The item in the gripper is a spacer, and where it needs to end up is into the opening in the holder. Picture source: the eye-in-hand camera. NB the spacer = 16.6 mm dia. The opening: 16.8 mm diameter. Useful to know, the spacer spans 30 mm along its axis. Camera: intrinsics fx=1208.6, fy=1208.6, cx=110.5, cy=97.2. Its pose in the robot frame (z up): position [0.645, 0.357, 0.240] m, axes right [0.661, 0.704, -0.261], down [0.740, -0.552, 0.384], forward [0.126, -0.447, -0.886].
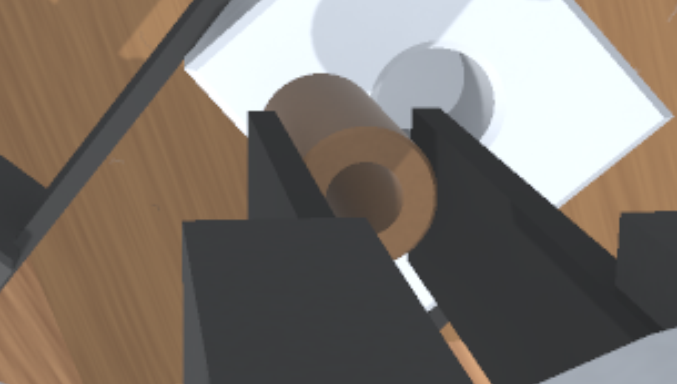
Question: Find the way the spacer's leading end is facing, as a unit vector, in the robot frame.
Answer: [-0.04, -0.31, -0.95]

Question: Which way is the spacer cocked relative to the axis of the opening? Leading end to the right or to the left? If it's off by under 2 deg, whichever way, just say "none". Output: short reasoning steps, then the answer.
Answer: Leading end at (319, 133)
30 mm back along its center line: (363, 199)
If it were straight, that would be at (349, 199)
The difference has a component of 15.0 px to the right
At about 9.09 px/mm, that's 15.0 / 9.09 = 1.7 mm
Its rear end leans asin(1.7 / 30) = 3° that way, so its leading end points to the left
So: Left

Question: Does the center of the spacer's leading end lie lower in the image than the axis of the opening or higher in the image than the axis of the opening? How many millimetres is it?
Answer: Lower, 1.2 mm

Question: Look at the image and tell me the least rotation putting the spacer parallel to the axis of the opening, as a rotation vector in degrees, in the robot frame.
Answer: [2, -2, 1]

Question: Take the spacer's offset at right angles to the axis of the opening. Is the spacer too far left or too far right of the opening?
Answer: left
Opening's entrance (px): (437, 107)
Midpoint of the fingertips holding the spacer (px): (340, 184)
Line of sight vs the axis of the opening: 17 deg
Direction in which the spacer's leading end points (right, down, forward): [0.00, -0.22, 0.98]
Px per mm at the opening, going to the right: 7.1
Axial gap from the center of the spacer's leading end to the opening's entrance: 11.5 mm
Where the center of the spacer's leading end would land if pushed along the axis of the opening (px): (310, 113)
